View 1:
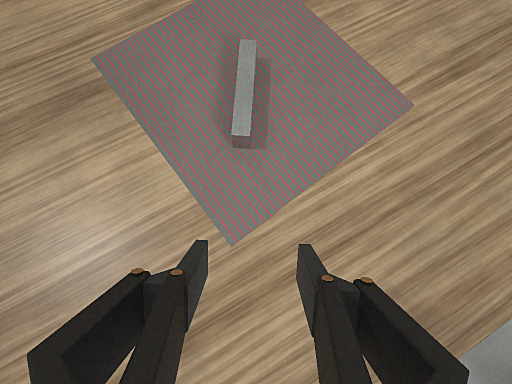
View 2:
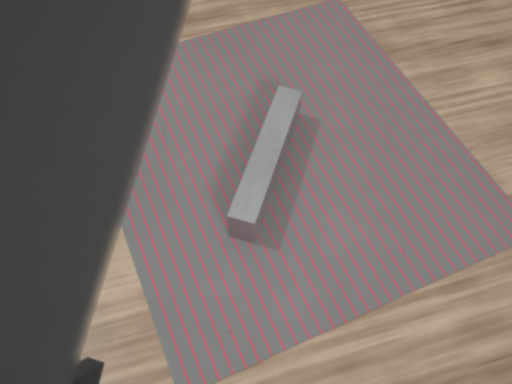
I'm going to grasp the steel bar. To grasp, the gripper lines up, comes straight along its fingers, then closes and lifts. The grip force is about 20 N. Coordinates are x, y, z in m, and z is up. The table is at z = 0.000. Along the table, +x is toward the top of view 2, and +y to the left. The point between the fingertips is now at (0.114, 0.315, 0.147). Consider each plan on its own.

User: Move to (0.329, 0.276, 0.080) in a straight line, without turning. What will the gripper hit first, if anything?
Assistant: Nothing

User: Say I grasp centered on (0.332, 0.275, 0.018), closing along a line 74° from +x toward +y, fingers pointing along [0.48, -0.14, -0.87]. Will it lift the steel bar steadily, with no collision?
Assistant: Yes.

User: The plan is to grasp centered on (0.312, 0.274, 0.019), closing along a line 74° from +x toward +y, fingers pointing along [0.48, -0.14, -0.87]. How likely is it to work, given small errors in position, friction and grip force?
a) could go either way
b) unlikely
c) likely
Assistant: c
